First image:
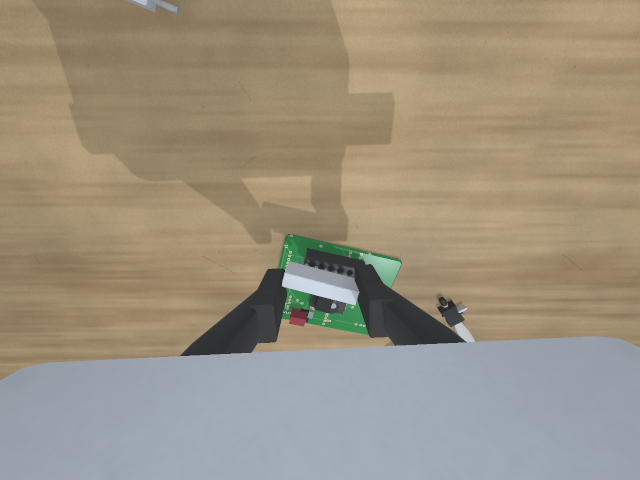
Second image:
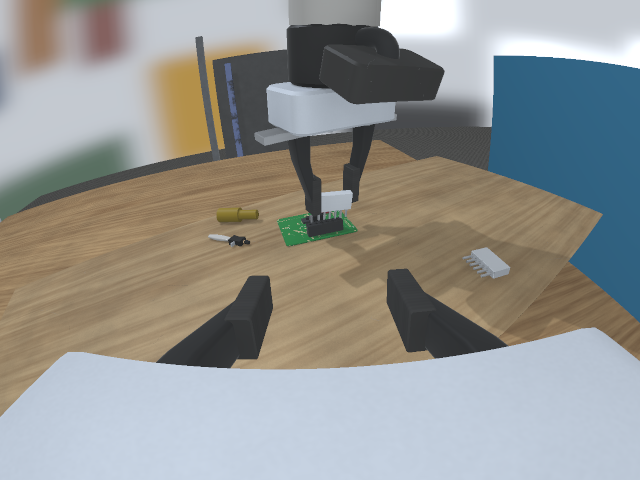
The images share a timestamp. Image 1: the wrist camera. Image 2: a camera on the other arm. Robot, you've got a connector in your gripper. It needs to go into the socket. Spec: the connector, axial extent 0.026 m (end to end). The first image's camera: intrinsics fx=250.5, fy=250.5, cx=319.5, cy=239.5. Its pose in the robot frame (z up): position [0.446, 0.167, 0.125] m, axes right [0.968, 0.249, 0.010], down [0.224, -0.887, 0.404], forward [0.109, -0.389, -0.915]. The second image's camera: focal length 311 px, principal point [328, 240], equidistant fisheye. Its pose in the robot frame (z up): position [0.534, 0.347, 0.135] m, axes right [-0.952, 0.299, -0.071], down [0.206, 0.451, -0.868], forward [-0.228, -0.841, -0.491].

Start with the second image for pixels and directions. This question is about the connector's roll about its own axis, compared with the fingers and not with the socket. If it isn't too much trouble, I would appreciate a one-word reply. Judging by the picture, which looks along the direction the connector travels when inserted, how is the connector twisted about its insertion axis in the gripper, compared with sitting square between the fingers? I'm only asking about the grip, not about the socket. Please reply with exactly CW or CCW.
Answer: CW
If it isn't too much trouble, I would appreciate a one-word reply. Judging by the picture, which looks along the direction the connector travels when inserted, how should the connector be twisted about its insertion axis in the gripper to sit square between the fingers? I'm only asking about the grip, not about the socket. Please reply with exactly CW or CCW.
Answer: CCW
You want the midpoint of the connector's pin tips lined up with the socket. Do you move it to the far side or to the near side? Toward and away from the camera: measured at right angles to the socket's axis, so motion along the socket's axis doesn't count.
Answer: near side
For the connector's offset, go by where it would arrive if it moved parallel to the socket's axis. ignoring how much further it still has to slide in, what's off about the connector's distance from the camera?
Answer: it's too far
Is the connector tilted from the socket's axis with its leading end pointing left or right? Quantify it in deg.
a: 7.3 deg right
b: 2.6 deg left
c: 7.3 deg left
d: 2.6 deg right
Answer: c
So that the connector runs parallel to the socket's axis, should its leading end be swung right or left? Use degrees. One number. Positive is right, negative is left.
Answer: 7.3
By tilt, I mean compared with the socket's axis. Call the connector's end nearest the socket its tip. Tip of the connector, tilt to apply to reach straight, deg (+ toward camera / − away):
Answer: 10.3°
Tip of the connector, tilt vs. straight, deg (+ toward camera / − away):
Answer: -10.3°
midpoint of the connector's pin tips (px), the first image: [320, 269]
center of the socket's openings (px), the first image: [335, 269]
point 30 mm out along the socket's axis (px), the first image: [340, 307]
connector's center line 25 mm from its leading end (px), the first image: [320, 288]
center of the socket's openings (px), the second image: [324, 221]
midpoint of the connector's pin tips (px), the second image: [332, 218]
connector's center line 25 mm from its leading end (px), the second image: [334, 194]
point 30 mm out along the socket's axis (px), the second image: [321, 190]
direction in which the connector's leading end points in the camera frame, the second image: [-0.06, 0.77, 0.63]
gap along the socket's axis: 1.4 mm
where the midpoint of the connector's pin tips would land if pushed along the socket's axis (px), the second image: [332, 219]
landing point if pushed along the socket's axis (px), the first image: [320, 267]
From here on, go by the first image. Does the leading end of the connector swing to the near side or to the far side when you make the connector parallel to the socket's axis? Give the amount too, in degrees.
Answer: near side, 12.6 deg
